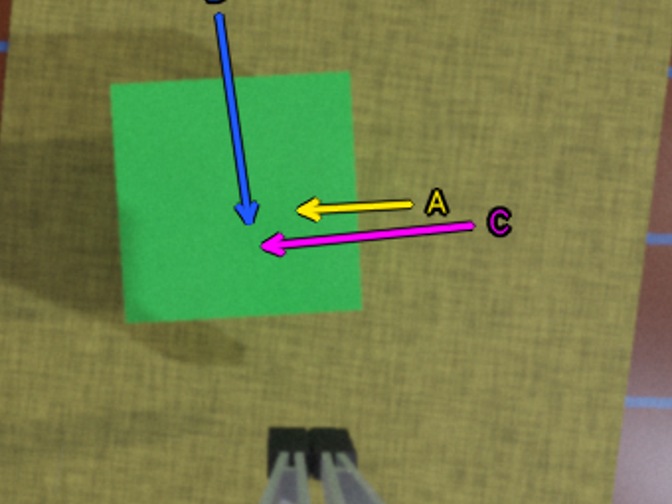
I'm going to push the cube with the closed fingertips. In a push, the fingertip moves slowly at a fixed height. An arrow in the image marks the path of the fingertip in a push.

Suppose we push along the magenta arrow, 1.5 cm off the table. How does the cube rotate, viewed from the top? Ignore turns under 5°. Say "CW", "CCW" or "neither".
CW
